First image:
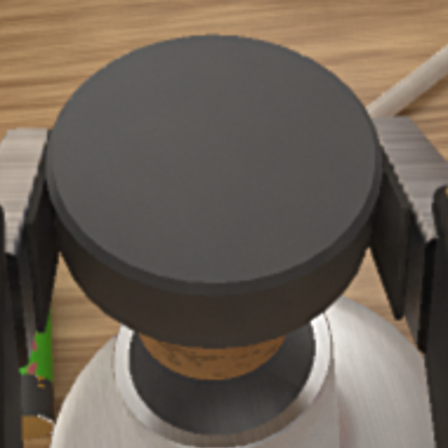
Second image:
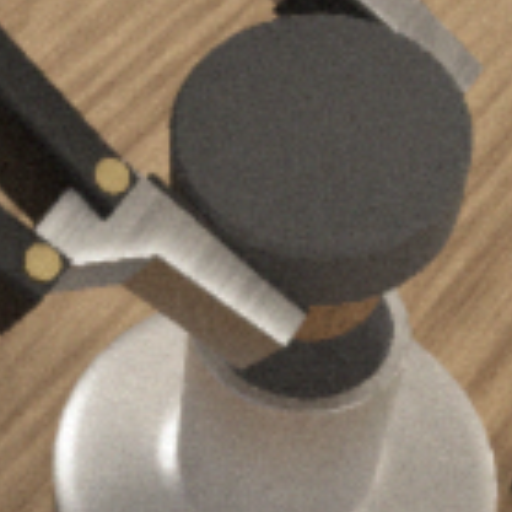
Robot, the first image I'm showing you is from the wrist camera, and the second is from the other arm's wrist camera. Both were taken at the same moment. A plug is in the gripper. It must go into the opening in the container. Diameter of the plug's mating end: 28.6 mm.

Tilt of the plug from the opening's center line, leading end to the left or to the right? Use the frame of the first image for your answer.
left

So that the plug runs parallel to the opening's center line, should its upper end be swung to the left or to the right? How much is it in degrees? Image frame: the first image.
8 degrees left

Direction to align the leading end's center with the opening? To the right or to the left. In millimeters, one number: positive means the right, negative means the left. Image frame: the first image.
0
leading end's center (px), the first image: [212, 311]
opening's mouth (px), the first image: [221, 349]
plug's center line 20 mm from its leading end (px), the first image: [213, 231]
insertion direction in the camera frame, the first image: [0.17, 0.67, 0.72]
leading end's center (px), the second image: [307, 275]
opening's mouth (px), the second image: [299, 321]
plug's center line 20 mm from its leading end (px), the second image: [313, 199]
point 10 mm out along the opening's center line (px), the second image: [306, 281]
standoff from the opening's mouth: 12 mm
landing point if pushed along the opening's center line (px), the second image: [298, 322]
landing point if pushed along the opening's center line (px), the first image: [222, 349]

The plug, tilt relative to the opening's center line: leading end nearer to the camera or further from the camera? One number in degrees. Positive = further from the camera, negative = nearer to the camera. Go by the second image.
7

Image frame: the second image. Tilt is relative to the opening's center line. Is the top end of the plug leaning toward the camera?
Yes
